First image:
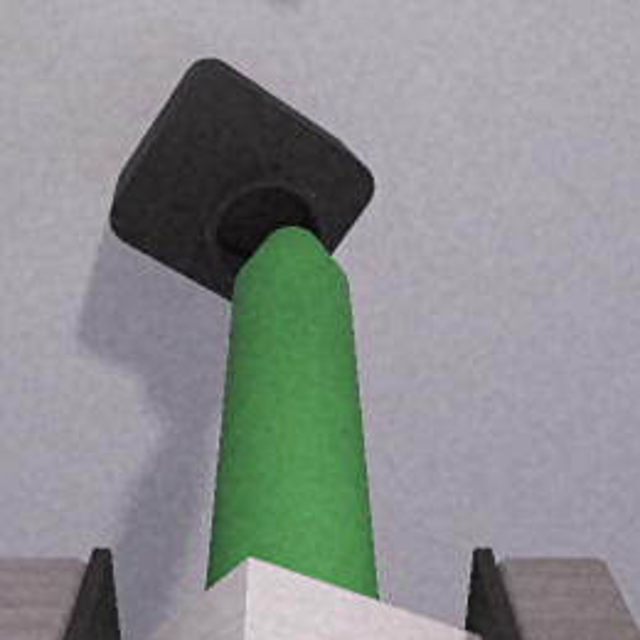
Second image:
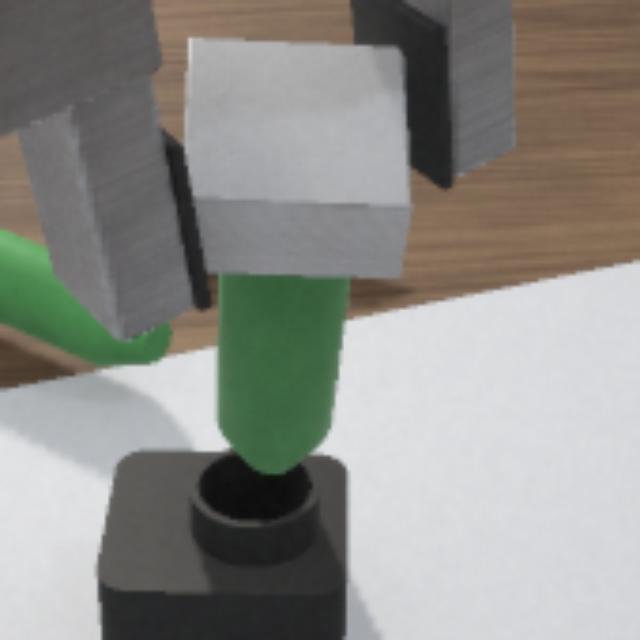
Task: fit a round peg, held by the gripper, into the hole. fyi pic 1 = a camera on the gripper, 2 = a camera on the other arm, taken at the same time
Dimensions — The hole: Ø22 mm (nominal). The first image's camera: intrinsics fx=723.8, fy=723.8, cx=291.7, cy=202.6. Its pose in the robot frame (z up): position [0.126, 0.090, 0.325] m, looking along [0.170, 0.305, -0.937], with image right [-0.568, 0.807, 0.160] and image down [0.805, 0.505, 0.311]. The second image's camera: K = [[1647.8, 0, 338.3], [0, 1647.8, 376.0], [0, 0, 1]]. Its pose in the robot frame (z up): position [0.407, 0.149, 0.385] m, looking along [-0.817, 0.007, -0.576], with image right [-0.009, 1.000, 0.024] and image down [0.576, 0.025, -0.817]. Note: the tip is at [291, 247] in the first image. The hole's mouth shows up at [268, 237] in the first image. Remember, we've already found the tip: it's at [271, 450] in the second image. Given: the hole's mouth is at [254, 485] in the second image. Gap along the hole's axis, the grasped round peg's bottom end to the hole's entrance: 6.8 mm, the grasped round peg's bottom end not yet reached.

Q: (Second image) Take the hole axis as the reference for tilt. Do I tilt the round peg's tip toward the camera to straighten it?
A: Yes.
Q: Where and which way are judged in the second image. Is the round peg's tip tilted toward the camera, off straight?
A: No.
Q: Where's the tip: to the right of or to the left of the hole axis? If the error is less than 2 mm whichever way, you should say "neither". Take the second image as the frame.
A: Right
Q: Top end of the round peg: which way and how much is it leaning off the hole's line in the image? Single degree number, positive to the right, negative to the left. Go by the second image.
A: 2.2°
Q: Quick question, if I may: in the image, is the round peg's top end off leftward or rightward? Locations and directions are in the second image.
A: It is off 2.2° rightward.
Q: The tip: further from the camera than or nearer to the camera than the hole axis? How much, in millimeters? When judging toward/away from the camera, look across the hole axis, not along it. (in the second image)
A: Further, 2.1 mm
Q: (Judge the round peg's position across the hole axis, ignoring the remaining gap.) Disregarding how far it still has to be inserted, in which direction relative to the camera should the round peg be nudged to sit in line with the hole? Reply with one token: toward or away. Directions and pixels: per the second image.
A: toward
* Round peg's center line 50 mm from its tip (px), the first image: [291, 469]
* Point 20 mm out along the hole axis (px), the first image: [282, 275]
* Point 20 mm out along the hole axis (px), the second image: [254, 400]
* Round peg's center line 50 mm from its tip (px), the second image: [283, 290]
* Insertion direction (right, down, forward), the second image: [-0.02, 0.82, 0.58]
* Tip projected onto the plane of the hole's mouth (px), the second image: [271, 478]
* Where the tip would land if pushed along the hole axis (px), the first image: [286, 235]
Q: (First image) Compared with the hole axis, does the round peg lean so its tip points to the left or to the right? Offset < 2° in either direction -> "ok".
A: Right
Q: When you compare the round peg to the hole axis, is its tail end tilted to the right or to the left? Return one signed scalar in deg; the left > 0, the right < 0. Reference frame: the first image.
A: 14.4
